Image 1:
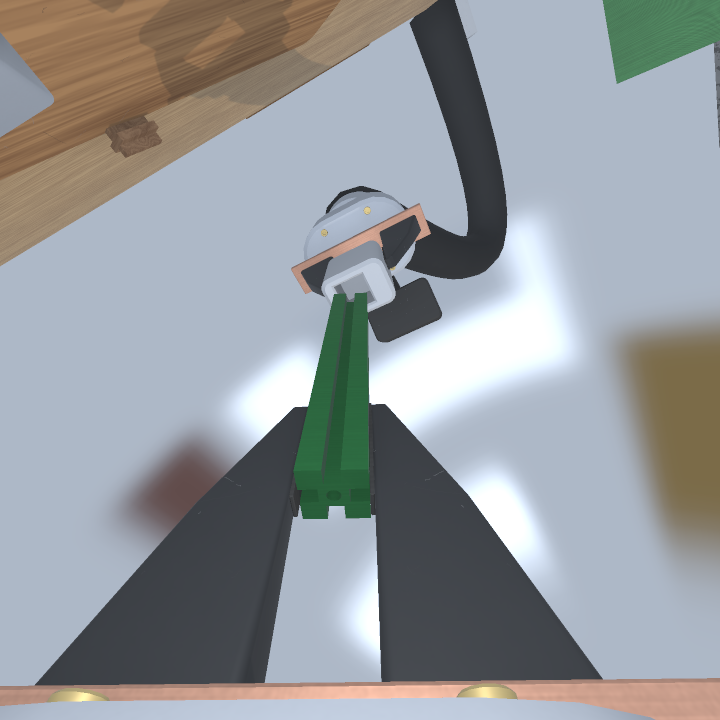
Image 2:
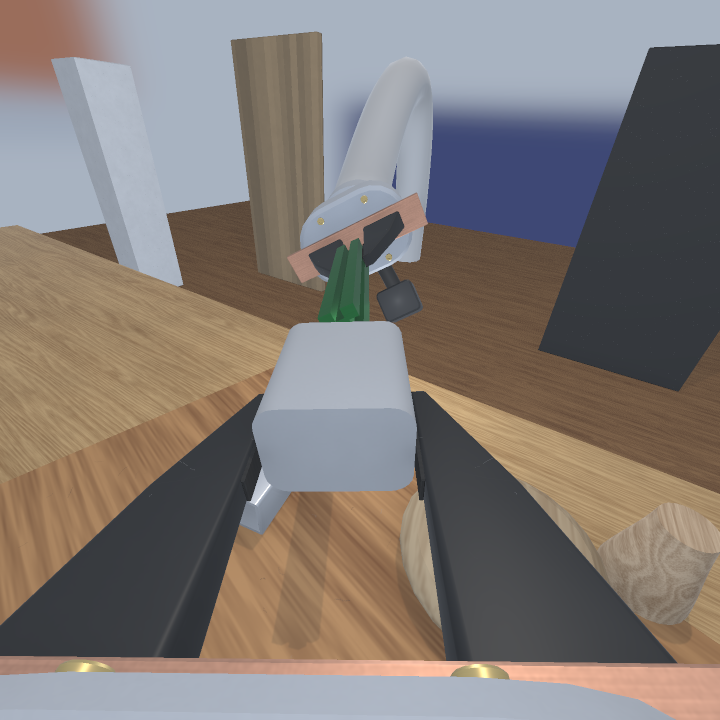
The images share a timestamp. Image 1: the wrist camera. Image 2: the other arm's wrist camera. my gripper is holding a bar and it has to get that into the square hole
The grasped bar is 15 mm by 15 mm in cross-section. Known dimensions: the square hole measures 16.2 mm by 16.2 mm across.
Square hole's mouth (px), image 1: (354, 294)
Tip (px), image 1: (351, 308)
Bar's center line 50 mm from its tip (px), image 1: (346, 363)
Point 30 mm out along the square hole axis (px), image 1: (353, 317)
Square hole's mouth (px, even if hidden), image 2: (338, 355)
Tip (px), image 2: (343, 327)
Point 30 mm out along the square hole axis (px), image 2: (344, 315)
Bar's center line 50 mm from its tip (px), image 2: (349, 282)
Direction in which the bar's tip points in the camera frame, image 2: [-0.02, 0.52, -0.85]
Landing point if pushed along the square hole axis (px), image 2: (339, 361)
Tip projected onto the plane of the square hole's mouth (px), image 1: (352, 290)
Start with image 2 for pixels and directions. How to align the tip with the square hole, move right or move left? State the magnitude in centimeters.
Left, 0.05 cm
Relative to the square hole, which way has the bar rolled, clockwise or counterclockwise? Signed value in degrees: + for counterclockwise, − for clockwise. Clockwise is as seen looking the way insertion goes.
-23
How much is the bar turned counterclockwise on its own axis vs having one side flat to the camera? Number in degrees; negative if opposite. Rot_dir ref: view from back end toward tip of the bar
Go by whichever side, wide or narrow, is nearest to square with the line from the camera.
-33
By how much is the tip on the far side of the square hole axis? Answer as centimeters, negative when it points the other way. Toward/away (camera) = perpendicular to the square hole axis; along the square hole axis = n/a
0.23
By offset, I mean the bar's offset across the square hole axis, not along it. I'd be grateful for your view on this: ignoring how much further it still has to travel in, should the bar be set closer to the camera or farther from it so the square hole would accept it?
closer
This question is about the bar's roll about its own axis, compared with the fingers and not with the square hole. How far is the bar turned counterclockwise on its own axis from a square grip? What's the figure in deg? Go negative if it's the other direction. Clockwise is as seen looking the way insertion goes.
0
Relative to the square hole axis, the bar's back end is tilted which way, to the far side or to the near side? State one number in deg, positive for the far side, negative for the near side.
1
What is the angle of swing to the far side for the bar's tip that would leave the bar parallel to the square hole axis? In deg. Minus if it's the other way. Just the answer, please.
1
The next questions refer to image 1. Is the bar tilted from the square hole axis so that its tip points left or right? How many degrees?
Right, 1 degree
